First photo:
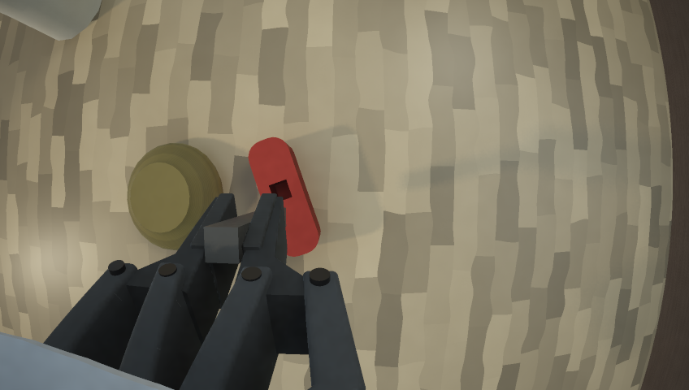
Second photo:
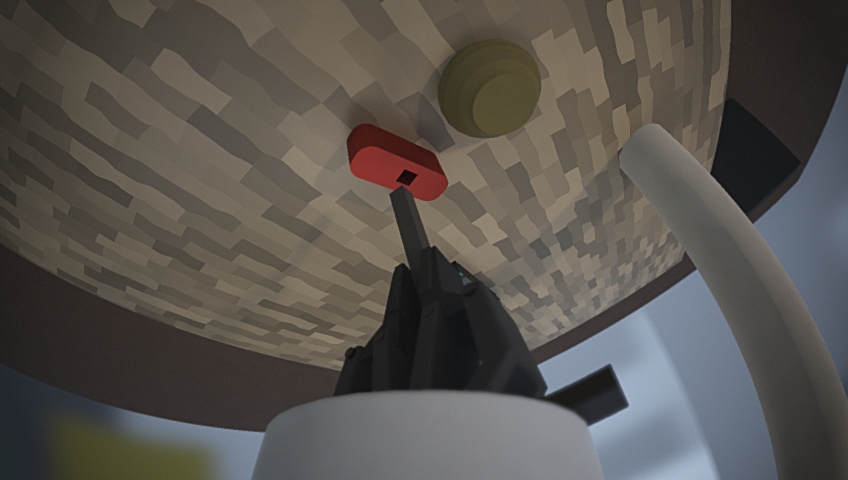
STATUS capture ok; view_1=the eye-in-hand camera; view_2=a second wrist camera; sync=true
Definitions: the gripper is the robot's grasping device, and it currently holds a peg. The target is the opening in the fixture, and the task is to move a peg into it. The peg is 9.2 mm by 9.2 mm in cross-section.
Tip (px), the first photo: [276, 216]
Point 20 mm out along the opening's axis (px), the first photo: [274, 191]
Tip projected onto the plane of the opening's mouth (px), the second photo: [392, 168]
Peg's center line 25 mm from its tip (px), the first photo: [267, 221]
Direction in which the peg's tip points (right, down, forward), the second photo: [-0.26, -0.76, 0.60]
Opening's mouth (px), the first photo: [280, 191]
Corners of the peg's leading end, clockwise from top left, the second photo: [389, 194], [402, 184], [412, 193], [399, 202]

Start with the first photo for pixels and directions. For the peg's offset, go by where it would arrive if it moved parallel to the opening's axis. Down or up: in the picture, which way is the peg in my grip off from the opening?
down
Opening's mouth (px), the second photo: [406, 177]
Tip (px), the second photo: [400, 193]
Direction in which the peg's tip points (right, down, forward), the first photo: [-0.03, -0.02, 1.00]
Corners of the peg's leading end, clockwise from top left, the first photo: [267, 207], [285, 207], [286, 226], [267, 226]

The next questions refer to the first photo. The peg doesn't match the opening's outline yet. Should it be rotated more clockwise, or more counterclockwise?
It should be rotated more counterclockwise.
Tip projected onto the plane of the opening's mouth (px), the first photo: [283, 213]
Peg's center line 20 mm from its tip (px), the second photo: [408, 219]

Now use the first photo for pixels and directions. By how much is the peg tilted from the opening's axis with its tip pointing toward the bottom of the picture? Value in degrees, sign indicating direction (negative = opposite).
0
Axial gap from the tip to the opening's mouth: 23.1 mm
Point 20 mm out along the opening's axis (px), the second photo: [414, 199]
